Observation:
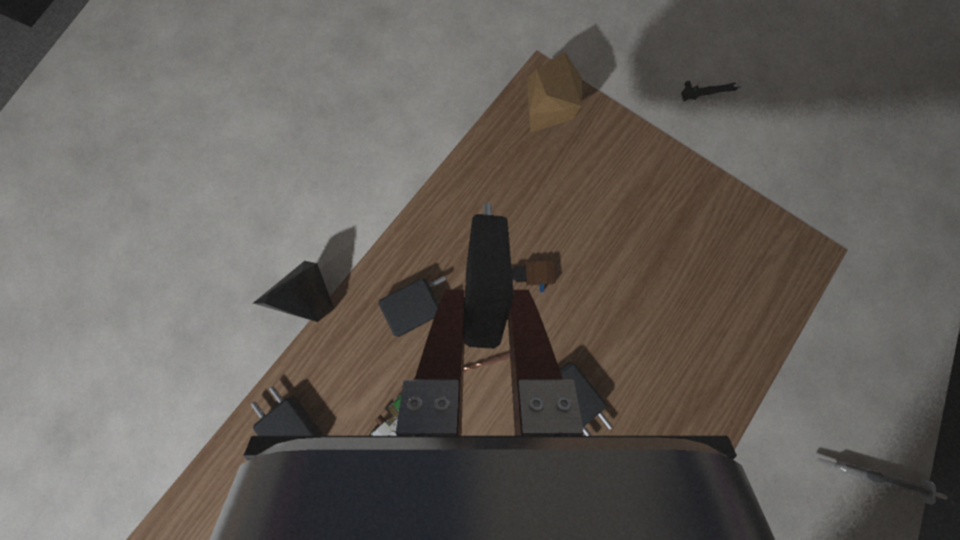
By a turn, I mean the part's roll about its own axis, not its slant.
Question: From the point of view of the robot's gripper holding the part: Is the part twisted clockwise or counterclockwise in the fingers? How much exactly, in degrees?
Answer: clockwise, 6 degrees
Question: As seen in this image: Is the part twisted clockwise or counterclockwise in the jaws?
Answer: clockwise
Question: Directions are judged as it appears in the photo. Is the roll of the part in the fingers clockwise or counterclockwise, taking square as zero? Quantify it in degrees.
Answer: clockwise, 6 degrees
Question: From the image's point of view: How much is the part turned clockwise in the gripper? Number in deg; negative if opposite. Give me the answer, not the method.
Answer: 6
